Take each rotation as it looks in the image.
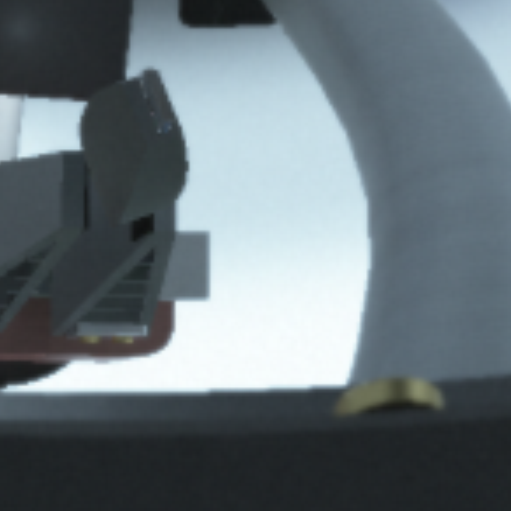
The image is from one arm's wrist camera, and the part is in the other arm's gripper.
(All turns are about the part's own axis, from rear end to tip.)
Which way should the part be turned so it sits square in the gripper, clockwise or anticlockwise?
Clockwise

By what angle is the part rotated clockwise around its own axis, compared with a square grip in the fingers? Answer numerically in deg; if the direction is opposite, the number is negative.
-21
